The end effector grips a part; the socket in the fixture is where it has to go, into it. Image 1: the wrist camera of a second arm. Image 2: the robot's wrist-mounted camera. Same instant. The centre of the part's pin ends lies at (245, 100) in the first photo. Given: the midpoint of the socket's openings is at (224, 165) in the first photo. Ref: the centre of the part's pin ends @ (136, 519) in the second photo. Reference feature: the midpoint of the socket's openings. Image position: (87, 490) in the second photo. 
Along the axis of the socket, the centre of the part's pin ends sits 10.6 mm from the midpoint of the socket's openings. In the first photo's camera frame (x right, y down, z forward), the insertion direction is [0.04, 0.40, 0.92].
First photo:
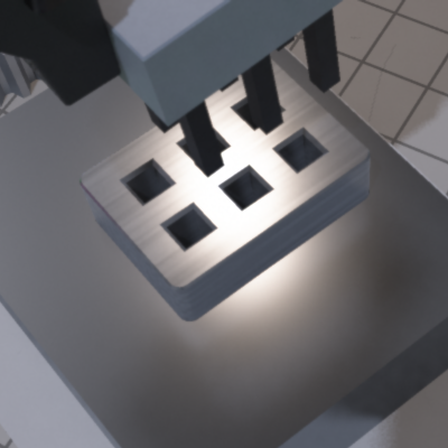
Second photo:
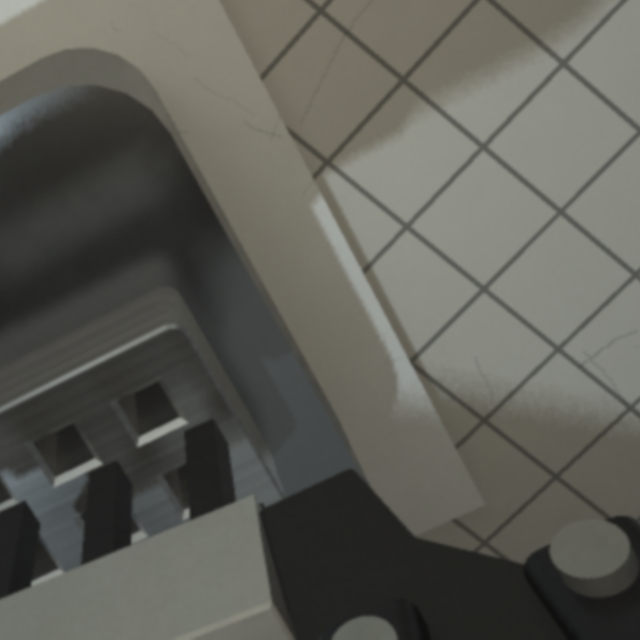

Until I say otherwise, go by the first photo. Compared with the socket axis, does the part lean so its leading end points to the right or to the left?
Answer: right
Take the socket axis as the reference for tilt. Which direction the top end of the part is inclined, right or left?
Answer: It is inclined to the left.
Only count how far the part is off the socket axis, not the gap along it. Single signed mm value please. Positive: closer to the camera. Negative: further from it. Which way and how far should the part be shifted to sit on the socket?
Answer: 3.9
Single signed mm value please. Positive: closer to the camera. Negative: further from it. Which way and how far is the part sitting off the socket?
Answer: -3.9
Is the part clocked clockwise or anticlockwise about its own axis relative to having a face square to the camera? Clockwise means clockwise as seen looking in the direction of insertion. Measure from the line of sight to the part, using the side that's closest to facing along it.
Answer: anticlockwise
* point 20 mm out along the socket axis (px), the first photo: (208, 83)
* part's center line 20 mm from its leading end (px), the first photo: (222, 8)
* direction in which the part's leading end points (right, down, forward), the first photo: [0.10, 0.37, 0.92]
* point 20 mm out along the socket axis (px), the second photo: (89, 608)
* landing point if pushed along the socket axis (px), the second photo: (131, 464)
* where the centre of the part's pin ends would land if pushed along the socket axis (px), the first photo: (252, 142)
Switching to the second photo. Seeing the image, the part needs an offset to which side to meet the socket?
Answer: The left
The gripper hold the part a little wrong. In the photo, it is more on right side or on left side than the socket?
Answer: Right side
